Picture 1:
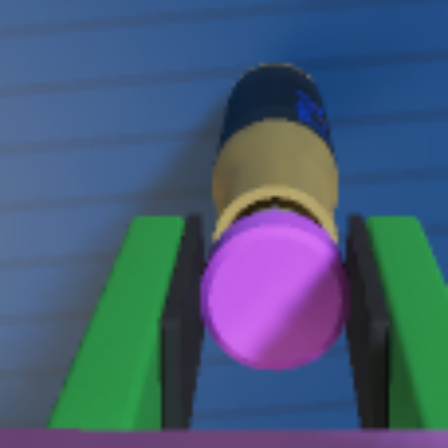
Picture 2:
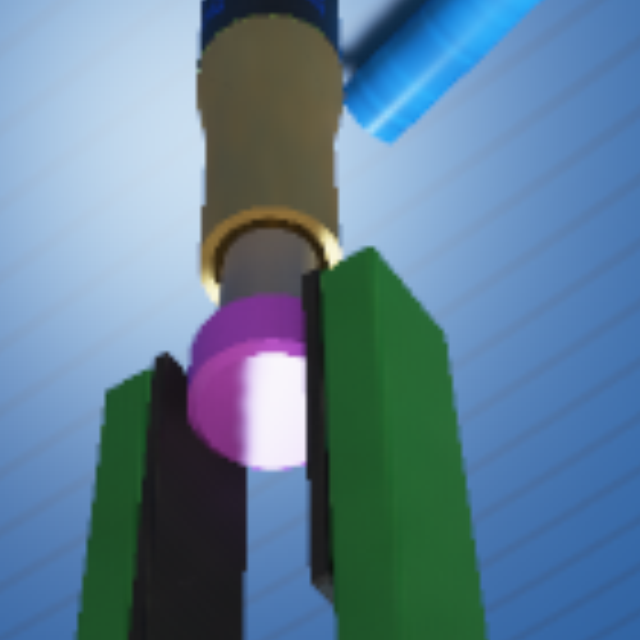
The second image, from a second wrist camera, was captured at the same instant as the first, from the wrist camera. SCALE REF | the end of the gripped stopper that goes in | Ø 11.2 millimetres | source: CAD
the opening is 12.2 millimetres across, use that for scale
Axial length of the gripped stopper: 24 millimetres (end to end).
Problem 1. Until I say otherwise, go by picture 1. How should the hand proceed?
It's lined up and straight, so slide it straight in.
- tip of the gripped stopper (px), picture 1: (275, 247)
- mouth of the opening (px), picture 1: (275, 247)
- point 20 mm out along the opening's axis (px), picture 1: (275, 290)
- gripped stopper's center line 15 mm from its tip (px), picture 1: (275, 278)
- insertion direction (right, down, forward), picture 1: [0.00, -0.15, 0.99]
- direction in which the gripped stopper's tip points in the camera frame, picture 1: [0.00, -0.15, 0.99]
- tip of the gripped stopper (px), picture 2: (270, 267)
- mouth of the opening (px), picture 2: (270, 266)
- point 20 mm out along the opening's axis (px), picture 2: (270, 382)
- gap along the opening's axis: 0.2 mm
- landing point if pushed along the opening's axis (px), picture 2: (270, 266)
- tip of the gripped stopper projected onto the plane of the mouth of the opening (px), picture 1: (275, 247)
